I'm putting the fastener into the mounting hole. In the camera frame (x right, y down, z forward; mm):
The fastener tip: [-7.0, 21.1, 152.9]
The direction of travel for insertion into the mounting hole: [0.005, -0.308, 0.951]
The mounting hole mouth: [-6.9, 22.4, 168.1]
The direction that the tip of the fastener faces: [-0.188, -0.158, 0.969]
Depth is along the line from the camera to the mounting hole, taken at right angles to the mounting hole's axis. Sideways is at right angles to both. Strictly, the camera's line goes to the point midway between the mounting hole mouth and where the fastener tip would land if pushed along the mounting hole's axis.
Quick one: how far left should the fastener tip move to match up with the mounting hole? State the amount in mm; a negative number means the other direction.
-0.6
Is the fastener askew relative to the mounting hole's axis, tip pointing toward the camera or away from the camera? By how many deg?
10° away
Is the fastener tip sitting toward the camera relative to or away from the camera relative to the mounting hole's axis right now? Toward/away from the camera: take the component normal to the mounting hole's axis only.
toward
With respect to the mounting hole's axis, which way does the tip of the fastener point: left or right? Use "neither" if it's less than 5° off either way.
left
